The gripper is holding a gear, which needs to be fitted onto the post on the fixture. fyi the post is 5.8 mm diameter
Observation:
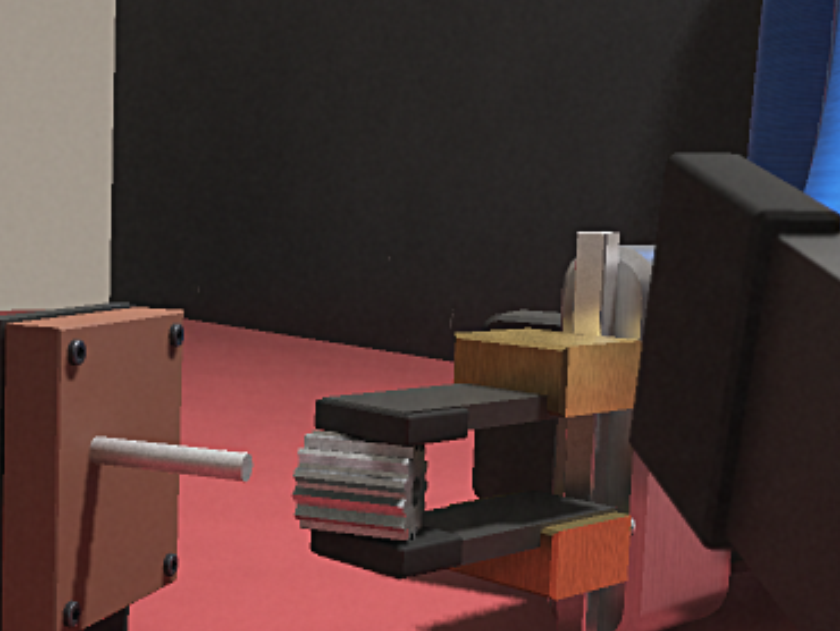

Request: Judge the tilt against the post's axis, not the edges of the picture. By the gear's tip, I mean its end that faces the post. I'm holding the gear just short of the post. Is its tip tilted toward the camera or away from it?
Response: Toward the camera.

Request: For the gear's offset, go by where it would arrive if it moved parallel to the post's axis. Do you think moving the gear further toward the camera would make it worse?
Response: No

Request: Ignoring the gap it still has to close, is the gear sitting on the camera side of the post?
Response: No

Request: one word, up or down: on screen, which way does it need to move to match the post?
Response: up
